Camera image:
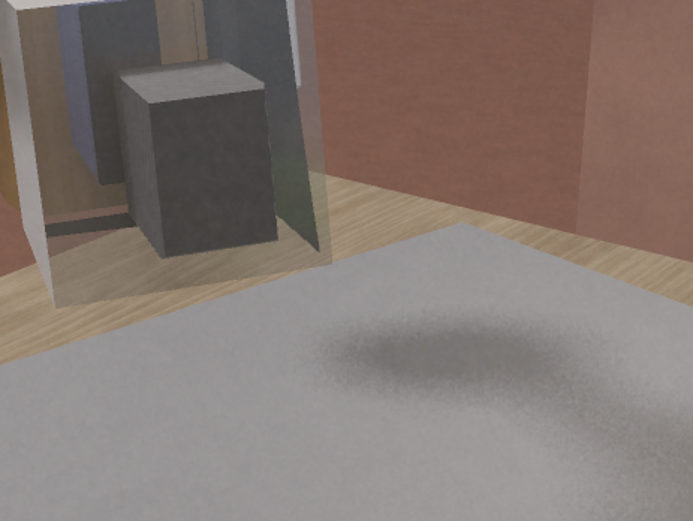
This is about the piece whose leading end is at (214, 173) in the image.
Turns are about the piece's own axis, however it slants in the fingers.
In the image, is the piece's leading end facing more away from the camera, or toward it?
toward

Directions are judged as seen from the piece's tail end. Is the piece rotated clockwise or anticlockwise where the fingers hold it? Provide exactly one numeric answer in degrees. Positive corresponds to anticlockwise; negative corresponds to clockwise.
-4

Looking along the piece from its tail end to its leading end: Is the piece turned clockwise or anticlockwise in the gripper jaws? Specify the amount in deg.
4 deg clockwise

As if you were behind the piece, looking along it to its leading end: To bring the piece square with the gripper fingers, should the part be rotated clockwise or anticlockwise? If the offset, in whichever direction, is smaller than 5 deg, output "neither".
neither

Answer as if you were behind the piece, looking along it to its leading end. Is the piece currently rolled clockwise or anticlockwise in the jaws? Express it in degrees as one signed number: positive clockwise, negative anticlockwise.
4
